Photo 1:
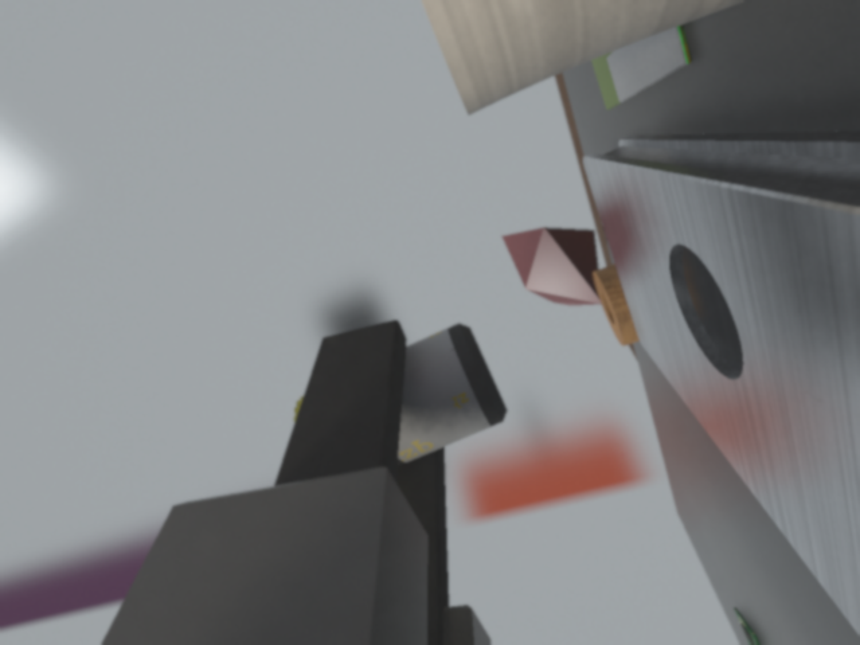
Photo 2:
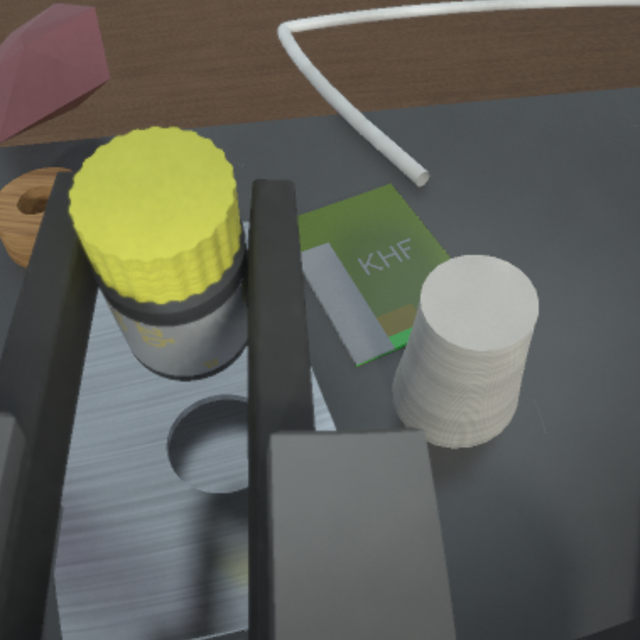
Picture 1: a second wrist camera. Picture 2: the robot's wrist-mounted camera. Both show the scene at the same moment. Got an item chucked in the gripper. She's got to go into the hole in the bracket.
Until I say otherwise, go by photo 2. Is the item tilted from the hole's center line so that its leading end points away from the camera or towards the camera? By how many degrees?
away, 11°
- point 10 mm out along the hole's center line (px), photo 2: (216, 424)
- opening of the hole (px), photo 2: (222, 442)
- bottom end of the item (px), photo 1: (488, 368)
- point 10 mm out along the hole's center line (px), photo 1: (648, 329)
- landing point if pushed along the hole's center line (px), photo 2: (221, 425)
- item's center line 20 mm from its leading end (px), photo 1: (412, 401)
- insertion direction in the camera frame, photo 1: [0.89, -0.34, -0.29]

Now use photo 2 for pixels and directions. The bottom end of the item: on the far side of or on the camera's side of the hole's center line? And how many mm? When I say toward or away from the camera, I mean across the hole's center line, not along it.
far side, 4.6 mm

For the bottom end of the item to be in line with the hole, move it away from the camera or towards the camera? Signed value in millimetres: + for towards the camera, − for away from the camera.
+4.6
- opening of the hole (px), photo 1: (701, 311)
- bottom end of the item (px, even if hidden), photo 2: (189, 325)
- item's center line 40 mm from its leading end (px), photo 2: (156, 209)
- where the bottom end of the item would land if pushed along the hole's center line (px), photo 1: (690, 299)
